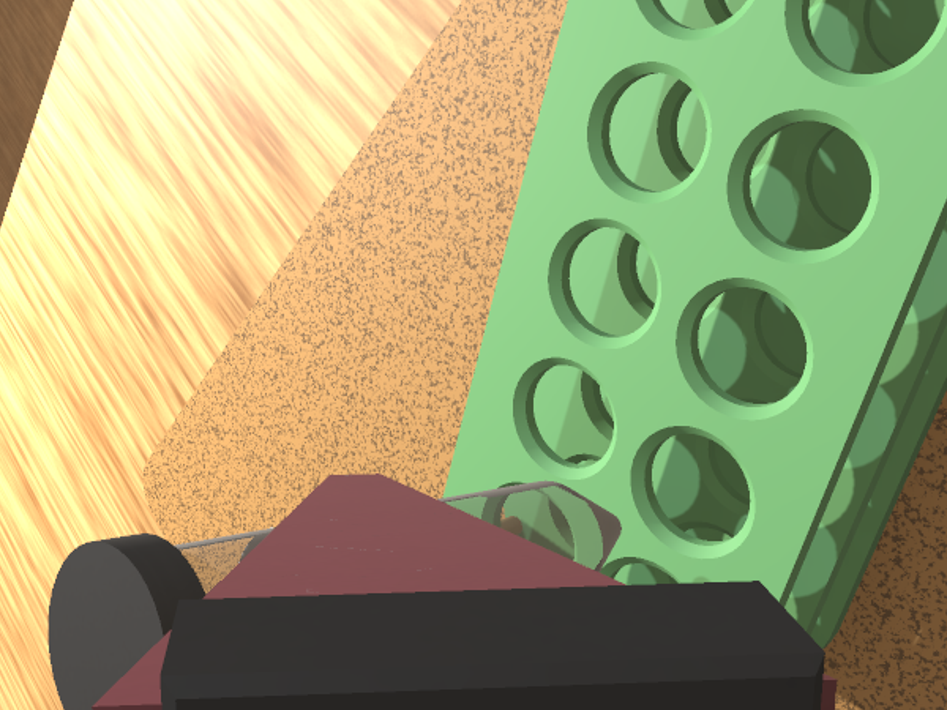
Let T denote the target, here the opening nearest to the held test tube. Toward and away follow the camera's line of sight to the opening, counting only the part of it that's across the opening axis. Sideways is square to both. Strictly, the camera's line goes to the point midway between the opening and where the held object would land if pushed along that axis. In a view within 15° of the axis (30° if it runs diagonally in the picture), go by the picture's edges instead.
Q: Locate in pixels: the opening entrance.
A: (690, 492)

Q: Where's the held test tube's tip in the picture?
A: (609, 526)

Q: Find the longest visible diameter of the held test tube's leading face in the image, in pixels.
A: 29 px

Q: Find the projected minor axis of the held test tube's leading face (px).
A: 24 px

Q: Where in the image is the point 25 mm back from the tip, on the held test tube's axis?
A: (528, 546)

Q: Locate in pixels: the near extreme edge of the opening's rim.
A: (735, 469)

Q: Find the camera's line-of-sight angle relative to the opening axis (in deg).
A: 34.0°

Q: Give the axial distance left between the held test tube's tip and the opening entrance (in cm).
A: 2.24 cm

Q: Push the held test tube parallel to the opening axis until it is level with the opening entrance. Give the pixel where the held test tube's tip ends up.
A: (672, 494)

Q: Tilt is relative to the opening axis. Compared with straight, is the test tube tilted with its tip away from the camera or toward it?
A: It's tilted with its tip away from the camera.

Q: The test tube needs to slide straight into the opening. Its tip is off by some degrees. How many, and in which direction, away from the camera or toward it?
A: 5.9 degrees, away from the camera.

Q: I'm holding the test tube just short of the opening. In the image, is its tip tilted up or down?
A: Down

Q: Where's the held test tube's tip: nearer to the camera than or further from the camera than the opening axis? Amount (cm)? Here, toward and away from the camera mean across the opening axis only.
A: further, 0.39 cm

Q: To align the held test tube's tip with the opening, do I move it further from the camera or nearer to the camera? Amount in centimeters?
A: nearer, 0.39 cm
